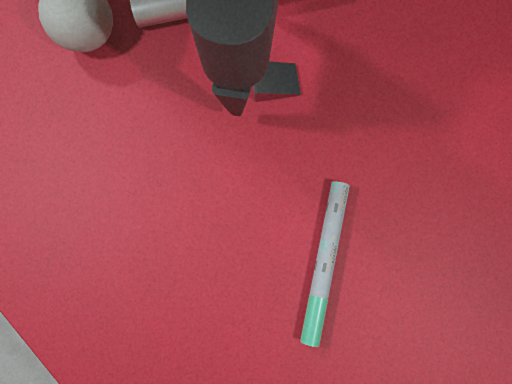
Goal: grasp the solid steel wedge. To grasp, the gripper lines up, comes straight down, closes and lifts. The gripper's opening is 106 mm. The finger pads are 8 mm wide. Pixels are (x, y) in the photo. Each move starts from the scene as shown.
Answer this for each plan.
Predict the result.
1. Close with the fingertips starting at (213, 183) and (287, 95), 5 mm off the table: A finger hits the solid steel wedge on the way in.
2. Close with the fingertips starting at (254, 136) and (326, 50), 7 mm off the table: It slips out of the fingers as they lift.
